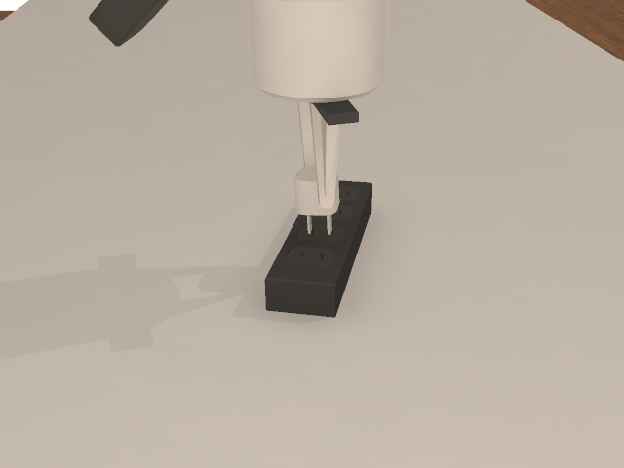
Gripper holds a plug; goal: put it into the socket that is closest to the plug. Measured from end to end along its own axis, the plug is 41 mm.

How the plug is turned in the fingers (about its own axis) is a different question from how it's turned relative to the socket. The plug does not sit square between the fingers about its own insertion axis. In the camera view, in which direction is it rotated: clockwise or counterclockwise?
Clockwise

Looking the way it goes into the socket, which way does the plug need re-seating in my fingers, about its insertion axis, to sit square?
Counterclockwise

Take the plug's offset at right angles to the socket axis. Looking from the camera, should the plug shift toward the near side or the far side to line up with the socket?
Far side

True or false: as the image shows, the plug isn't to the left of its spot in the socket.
False

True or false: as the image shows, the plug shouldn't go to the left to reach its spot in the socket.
True

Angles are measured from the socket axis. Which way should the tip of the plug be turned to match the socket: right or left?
Left

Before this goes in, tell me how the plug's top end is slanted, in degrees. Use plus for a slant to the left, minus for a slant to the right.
+3°

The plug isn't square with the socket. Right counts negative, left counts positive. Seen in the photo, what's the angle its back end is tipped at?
3°
